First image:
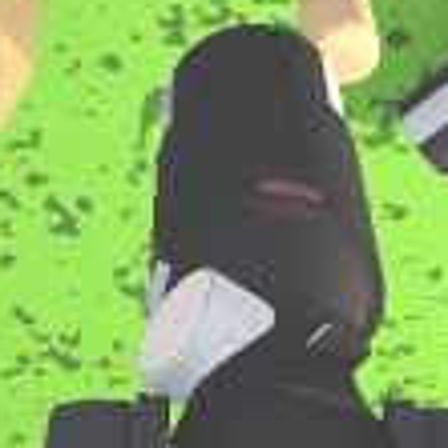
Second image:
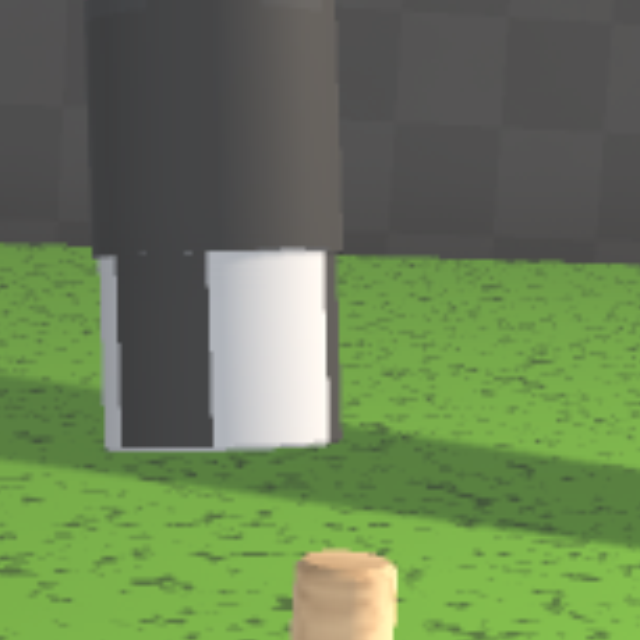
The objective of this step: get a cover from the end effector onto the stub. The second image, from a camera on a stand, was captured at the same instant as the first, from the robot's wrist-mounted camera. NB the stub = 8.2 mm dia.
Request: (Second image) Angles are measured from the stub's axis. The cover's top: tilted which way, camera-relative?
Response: Away from the camera.
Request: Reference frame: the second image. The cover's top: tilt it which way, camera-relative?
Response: Toward the camera.
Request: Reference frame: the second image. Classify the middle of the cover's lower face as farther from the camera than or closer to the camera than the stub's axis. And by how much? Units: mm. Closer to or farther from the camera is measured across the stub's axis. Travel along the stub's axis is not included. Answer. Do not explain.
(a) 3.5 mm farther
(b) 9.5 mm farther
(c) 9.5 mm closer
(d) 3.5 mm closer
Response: d
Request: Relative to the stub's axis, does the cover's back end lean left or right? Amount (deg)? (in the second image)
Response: Left, 5°
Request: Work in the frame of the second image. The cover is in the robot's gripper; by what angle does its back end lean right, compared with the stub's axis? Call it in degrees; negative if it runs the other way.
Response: -5
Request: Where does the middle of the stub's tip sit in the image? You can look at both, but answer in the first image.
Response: [343, 57]
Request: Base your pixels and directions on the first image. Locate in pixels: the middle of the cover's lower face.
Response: [252, 103]
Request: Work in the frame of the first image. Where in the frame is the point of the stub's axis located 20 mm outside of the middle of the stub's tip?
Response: [365, 166]
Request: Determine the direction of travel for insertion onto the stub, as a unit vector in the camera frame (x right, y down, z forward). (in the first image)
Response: [-0.04, -0.68, 0.73]
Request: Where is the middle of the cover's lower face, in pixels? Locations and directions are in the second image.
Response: [224, 446]
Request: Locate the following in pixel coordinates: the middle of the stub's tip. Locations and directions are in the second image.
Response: [346, 560]
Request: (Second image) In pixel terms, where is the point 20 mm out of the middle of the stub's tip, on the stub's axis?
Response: [362, 311]
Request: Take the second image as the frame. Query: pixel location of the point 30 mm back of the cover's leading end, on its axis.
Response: [211, 60]
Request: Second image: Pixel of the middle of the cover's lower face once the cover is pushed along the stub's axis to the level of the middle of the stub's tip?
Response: [217, 563]
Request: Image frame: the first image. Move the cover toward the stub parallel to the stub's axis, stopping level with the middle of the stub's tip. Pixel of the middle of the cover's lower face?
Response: [247, 55]
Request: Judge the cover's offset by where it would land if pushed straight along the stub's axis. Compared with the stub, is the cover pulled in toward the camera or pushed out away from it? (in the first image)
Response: Pulled in
